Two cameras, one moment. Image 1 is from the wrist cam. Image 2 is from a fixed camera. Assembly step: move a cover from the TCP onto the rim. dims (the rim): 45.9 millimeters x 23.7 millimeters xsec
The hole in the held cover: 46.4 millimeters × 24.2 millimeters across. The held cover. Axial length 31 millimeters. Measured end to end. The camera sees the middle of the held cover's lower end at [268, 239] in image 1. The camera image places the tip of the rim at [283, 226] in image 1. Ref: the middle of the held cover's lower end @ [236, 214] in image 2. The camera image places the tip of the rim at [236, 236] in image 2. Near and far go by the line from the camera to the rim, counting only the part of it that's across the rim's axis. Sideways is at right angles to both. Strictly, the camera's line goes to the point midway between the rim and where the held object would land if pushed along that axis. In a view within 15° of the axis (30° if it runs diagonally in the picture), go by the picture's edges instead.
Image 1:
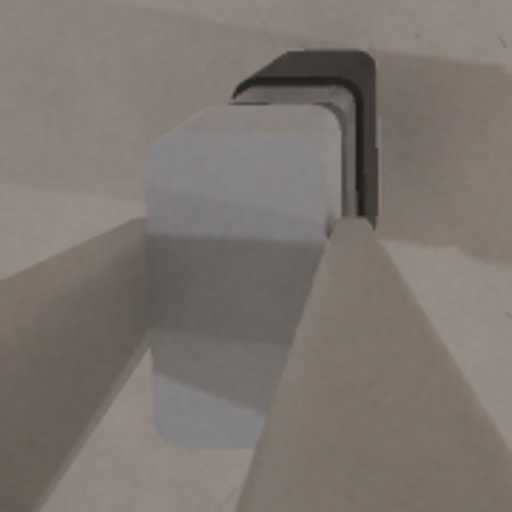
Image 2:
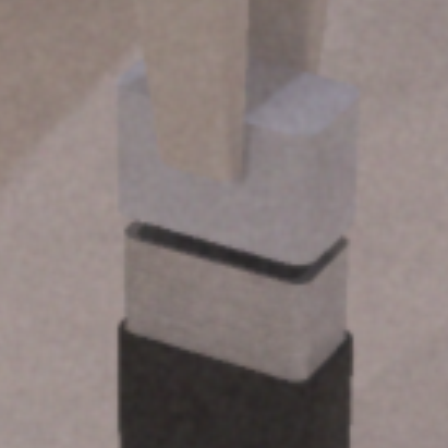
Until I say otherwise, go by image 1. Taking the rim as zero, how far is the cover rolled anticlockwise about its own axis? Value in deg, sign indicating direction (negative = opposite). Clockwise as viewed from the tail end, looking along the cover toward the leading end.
0
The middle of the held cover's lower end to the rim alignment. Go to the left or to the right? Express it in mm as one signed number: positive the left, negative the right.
-1
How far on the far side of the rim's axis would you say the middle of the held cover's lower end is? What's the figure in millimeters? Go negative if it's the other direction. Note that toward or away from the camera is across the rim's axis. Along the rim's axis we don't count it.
2
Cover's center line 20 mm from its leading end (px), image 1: [250, 271]
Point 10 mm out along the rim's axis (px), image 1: [276, 241]
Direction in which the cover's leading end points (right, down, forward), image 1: [0.01, -0.11, 0.99]
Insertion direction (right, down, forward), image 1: [0.01, -0.12, 0.99]
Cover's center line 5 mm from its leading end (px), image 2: [236, 194]
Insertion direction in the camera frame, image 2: [-0.02, 0.89, 0.46]
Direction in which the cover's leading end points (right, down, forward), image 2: [-0.02, 0.88, 0.47]
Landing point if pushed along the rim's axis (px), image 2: [236, 230]
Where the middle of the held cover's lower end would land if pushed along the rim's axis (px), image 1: [271, 232]
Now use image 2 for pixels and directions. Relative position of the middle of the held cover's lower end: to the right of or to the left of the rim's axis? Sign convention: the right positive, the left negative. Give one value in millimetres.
0
